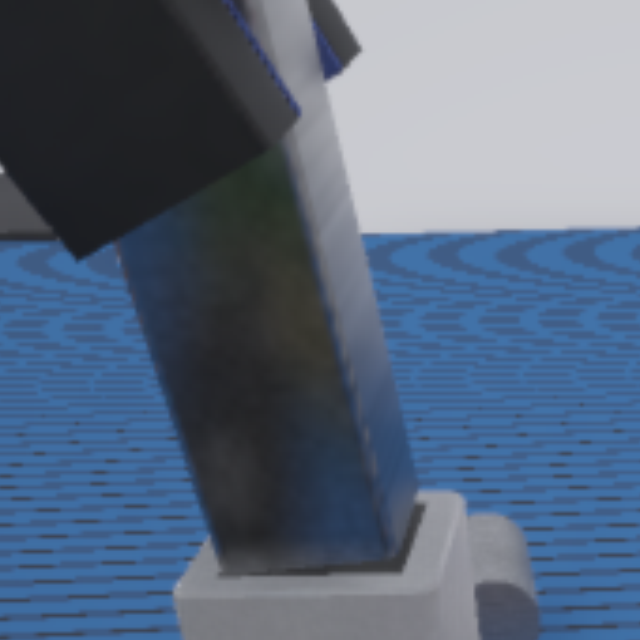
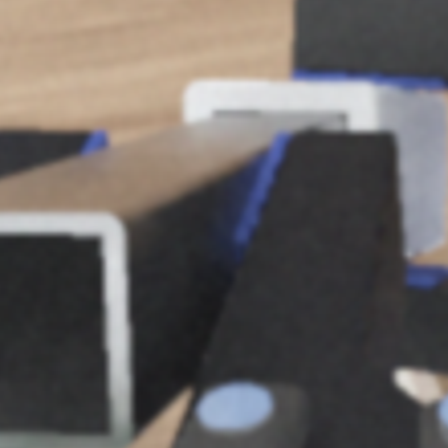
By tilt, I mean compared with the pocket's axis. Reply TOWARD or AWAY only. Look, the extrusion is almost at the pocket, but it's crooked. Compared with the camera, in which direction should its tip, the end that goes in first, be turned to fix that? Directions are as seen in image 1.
TOWARD

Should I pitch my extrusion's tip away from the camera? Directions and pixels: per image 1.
No.

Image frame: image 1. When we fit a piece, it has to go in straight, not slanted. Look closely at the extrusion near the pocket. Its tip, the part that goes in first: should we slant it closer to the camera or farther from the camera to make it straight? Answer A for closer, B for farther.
A

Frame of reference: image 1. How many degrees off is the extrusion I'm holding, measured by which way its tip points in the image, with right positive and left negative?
6°
